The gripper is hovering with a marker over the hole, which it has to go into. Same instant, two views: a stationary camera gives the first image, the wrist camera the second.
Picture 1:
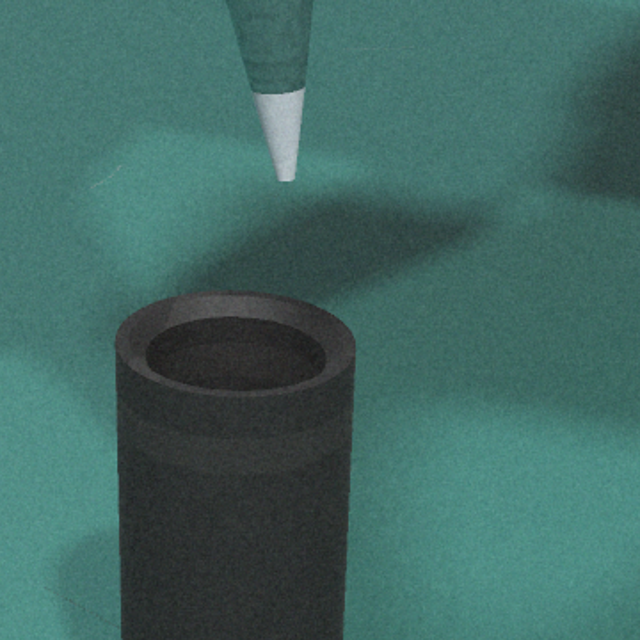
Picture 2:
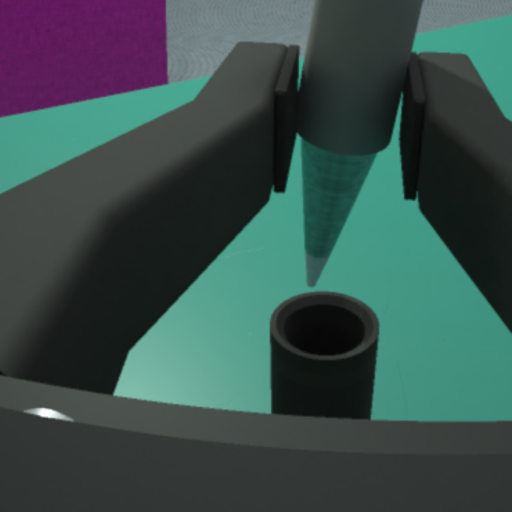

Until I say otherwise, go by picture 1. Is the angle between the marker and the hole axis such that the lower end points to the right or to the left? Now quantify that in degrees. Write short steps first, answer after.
Lower end at (285, 178)
10 mm back along its center line: (276, 70)
If it were straight, that would be at (288, 73)
The difference has a component of 12.1 px to the left
At about 11.2 px/mm, that's 12.1 / 11.2 = 1.1 mm
Its back end leans asin(1.1 / 10) = 6° that way, so its lower end points to the right
=> 6 degrees right

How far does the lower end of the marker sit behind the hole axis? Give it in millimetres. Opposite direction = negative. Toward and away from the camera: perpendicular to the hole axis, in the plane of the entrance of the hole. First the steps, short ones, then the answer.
Picture 1: lower end at (285, 178), hole at (236, 341)
Picture 2: lower end at (311, 284), hole at (324, 323)
Let g be the gap along the axis, d the offset away from picture 1's camera, and s the offset to the right in picture 1
s ≈ 4.3 mm
In picture 1 it looks 14.9 mm out along the axis: 0.9 g + 0.44 d - 0.01 s = 14.9
In picture 2 it looks 7.4 mm out along the axis: 0.77 g - 0.61 d - 0.17 s = 7.4
Solving: g = 14.3 mm, d = 4.7 mm
=> 4.7

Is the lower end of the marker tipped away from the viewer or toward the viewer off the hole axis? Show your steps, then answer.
If it were straight, the marker would be seen about 68° from end-on
It's seen about 73° from end-on
Its back end leans 73 - 68 = 5° away from the viewer, so its lower end points toward the viewer
=> toward

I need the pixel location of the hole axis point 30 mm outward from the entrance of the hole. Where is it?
(240, 26)

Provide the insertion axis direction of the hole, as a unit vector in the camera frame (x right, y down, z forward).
[-0.07, 0.83, 0.55]

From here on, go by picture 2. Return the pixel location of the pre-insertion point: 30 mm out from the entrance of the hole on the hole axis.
(330, 199)

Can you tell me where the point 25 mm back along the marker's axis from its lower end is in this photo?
(333, 174)

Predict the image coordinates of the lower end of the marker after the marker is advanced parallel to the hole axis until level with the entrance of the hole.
(309, 341)

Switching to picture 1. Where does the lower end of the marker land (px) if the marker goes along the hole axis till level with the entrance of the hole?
(282, 320)
